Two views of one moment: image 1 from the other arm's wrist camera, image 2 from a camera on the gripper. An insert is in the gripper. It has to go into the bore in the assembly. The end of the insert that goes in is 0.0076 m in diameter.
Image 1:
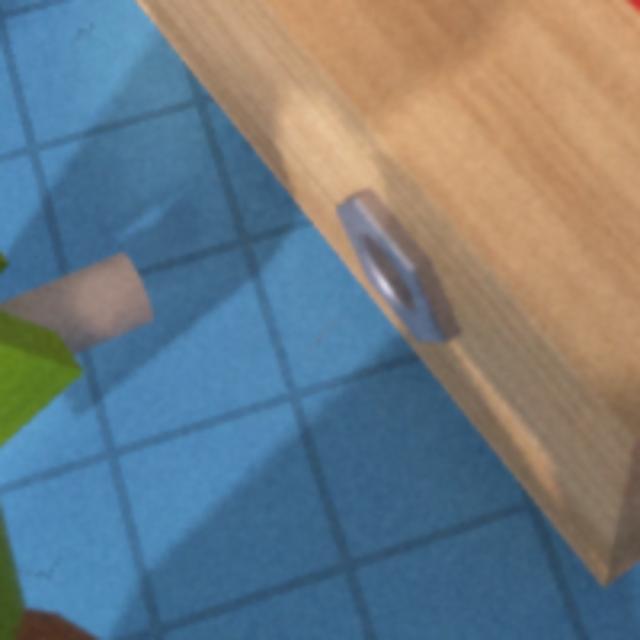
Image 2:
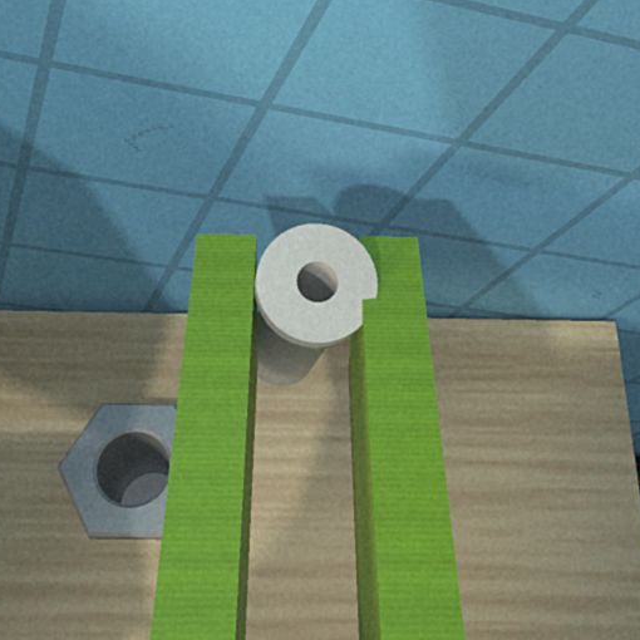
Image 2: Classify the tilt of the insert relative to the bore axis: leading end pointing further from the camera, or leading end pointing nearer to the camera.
further
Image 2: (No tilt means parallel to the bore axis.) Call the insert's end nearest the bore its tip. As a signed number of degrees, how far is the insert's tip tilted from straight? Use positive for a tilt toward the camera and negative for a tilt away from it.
-9°
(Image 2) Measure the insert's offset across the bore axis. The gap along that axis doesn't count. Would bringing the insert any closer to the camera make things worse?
No
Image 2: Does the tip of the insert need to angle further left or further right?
Further right
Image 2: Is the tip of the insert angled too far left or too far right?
Too far left
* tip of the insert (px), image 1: (137,287)
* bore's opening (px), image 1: (387,274)
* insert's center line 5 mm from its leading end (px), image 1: (90,306)
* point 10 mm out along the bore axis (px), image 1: (299,331)
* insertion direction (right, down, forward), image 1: [0.80, -0.54, 0.27]
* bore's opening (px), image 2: (132,467)
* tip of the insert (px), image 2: (281,351)
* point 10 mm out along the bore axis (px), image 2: (121,446)
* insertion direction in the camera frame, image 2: [-0.04, 0.49, 0.87]
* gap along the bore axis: 18.9 mm
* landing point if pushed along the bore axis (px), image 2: (281,401)
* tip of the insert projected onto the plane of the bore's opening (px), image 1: (293,189)
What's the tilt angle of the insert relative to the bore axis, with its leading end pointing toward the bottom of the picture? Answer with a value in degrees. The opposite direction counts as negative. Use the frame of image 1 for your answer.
9
